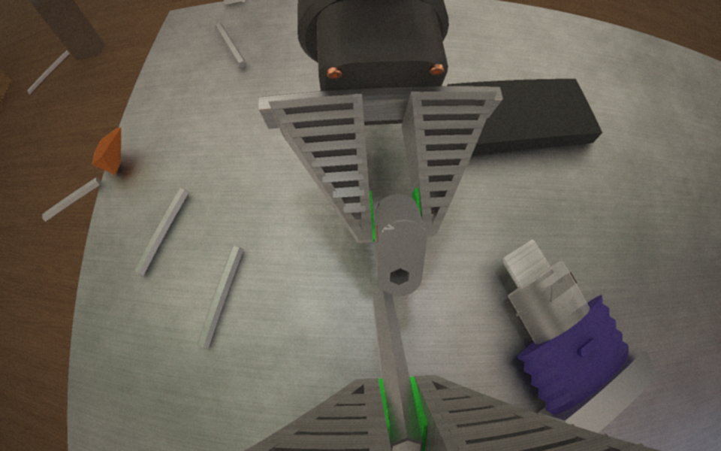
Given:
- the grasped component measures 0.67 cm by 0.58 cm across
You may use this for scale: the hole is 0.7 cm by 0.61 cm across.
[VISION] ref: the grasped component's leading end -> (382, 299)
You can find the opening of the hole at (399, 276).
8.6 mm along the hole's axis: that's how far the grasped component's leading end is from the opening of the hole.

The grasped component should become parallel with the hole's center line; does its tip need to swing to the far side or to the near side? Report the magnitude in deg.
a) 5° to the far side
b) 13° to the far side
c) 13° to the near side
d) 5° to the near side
c
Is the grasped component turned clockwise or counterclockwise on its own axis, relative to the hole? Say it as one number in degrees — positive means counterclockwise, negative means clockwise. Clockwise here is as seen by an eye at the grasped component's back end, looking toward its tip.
0
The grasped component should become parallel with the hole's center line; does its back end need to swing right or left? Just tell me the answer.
Left
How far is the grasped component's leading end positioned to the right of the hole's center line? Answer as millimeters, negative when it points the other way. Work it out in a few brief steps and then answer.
Tip at (382, 299), hole at (399, 276)
Gap along the axis ≈ 8.6 mm
Pushed straight in, it lands at (380, 280)
Its miss has a component of 19.5 px left
Scale that way ≈ 3.16 px/mm
Offset = 19.5 / 3.16 = 6.2 mm
Answer: -6.2
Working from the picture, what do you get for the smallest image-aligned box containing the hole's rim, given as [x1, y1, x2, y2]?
[389, 268, 409, 284]
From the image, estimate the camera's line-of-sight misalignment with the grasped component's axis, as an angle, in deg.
31°
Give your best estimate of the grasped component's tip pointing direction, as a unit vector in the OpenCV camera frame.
[-0.03, -0.33, 0.94]
